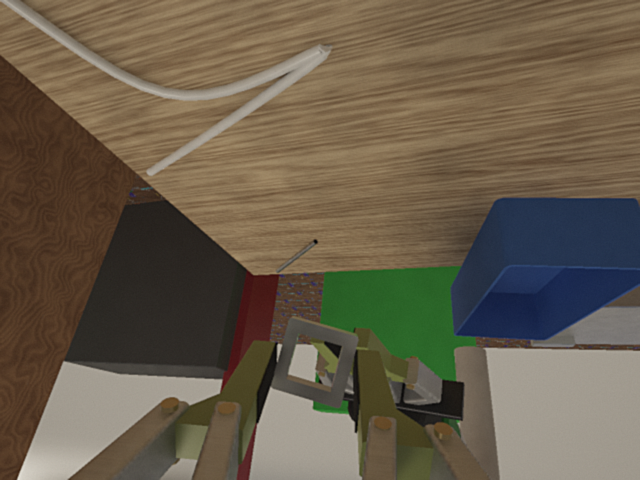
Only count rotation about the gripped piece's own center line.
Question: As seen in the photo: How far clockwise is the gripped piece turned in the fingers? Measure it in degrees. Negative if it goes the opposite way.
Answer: 11.1
